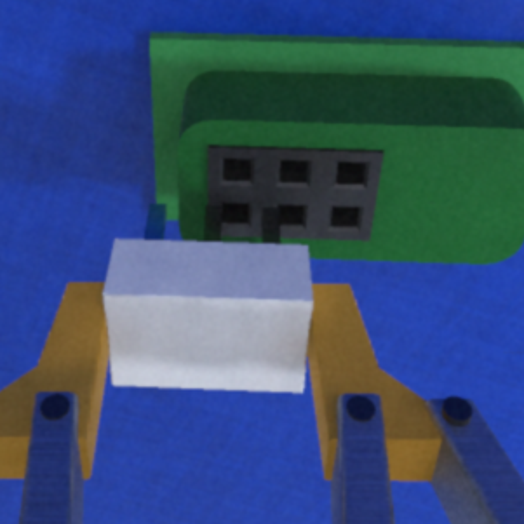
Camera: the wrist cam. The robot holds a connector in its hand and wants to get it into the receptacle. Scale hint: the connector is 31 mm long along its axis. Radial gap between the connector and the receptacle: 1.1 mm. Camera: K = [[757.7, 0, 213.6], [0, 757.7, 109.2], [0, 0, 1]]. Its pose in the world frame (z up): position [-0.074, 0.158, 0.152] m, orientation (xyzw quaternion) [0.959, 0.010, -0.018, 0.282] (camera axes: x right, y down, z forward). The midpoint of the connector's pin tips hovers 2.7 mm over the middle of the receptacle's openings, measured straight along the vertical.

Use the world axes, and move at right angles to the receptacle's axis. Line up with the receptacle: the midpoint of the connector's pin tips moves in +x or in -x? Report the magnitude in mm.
16.6 mm +x
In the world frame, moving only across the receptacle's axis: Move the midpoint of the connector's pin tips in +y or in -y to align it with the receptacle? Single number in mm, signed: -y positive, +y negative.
-8.8
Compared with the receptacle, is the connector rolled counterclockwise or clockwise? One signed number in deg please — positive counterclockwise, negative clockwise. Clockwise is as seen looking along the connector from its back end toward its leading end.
0
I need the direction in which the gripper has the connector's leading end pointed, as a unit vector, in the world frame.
[0.00, 0.00, -1.00]
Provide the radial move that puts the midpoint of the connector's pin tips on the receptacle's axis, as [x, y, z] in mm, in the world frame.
[16.6, 8.8, 0.0]
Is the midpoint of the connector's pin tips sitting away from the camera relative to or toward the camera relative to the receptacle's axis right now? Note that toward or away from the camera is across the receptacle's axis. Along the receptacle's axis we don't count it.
Away
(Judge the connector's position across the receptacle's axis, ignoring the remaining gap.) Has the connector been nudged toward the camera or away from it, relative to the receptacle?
Away from it
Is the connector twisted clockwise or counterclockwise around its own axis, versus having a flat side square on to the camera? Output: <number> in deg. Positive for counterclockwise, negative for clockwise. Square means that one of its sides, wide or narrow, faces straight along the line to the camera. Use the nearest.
2
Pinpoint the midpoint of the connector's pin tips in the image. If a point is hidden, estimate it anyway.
(213, 232)
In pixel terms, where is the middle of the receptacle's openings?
(291, 196)
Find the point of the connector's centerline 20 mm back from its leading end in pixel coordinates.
(209, 301)
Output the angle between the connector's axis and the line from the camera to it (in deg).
42
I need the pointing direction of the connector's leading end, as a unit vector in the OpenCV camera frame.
[0.04, -0.54, 0.84]
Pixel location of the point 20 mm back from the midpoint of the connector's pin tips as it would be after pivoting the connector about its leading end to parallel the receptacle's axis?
(209, 301)
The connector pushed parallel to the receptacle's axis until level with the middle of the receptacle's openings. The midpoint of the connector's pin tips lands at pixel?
(214, 224)
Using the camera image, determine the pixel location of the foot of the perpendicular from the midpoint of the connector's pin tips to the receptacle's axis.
(292, 204)
